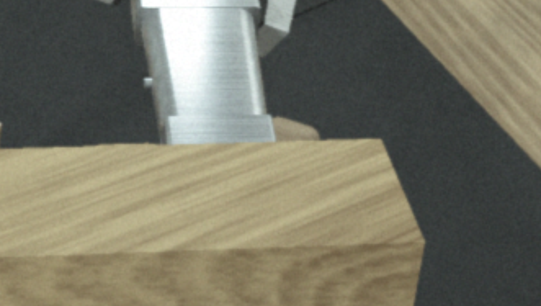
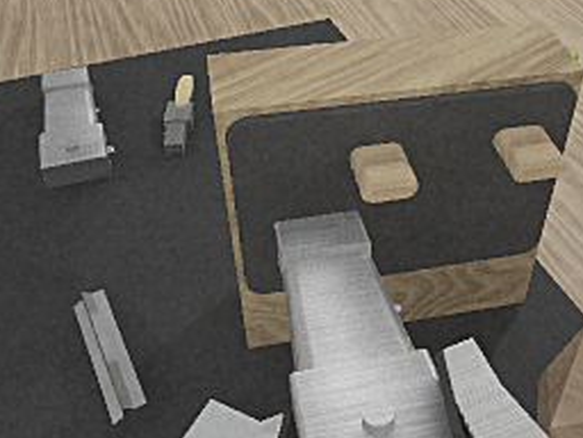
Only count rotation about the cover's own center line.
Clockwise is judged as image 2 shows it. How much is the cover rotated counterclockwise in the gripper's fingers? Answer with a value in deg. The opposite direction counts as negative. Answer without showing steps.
-20.5
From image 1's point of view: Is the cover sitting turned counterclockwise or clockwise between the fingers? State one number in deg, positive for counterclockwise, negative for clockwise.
20.5
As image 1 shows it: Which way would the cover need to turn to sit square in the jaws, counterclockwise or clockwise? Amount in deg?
20.5° clockwise
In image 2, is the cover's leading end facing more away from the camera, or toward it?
Away
